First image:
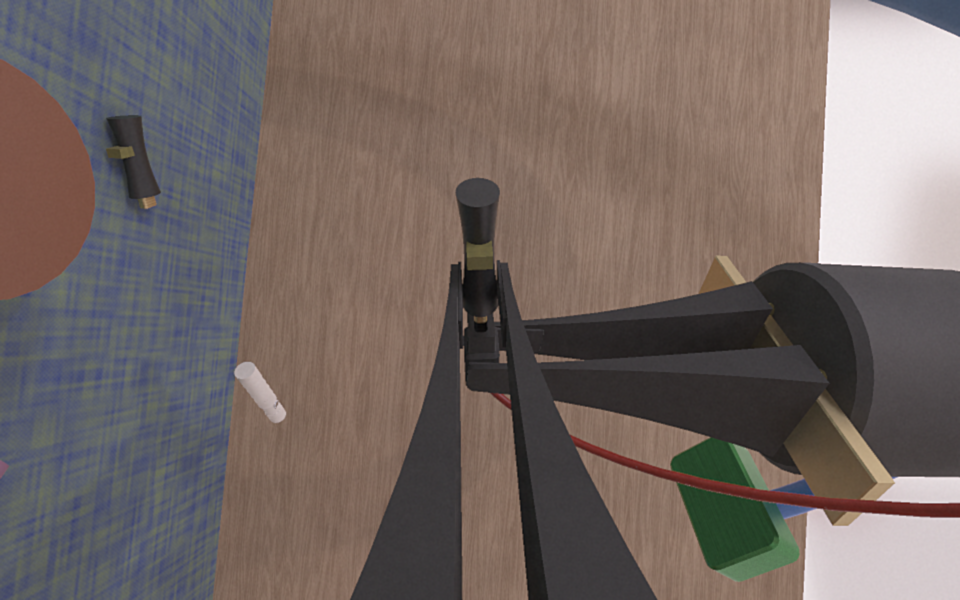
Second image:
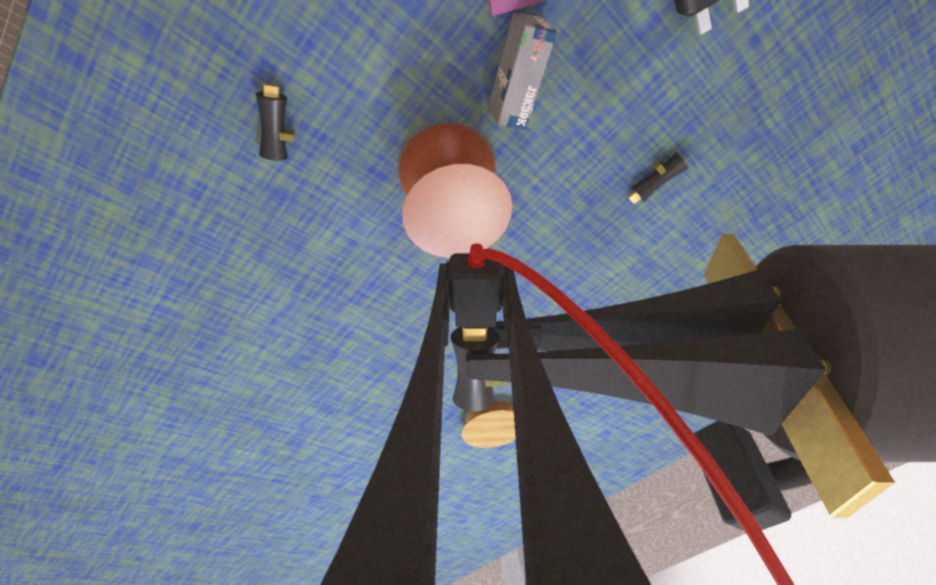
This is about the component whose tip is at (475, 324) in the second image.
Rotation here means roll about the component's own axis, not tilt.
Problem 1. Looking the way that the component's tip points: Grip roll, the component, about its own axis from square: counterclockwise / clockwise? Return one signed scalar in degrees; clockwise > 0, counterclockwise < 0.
0
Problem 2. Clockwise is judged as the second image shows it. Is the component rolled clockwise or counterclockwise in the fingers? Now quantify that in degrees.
0°
